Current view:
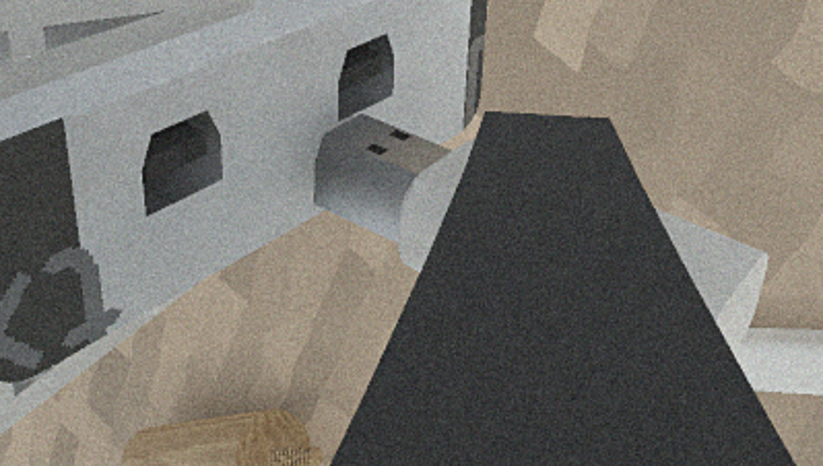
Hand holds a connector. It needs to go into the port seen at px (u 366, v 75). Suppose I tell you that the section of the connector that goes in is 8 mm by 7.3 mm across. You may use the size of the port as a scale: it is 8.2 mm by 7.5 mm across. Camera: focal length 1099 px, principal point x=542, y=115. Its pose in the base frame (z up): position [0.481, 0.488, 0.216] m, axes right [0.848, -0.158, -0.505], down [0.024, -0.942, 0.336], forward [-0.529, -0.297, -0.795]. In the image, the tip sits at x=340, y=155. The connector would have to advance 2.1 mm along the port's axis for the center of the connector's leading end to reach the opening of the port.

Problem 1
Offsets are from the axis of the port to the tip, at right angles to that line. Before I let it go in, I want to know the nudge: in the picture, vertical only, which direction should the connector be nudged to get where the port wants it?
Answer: Up

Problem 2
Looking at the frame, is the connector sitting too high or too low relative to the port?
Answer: Too low

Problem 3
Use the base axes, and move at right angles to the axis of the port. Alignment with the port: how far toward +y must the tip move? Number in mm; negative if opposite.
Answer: +5.6

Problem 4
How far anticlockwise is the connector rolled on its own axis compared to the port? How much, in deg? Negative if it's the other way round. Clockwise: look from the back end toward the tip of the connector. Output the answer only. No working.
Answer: -1

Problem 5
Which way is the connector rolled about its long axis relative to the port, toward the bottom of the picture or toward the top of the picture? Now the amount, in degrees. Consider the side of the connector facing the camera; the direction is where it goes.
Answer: up, 1°

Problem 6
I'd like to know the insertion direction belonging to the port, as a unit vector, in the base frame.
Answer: [-0.95, 0.31, -0.07]

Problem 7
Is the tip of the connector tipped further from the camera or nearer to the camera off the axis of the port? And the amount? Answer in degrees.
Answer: nearer, 4°

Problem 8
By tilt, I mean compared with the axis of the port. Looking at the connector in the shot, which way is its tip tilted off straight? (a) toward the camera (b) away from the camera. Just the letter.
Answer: a

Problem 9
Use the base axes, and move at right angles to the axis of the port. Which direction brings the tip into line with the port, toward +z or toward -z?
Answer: -z

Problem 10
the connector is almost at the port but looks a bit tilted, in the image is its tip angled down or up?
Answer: its tip is angled down.

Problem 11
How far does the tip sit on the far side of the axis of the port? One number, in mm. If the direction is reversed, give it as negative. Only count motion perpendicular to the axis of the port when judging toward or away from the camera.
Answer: -1.3

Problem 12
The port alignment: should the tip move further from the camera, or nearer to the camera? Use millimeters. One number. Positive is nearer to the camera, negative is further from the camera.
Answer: -1.3

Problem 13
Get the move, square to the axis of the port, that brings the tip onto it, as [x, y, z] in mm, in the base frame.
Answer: [2.2, 5.6, -5.8]

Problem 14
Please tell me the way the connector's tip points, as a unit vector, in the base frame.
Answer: [-0.95, 0.32, 0.01]
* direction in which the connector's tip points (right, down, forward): [-0.86, -0.33, 0.40]
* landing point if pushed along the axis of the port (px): x=324, y=147
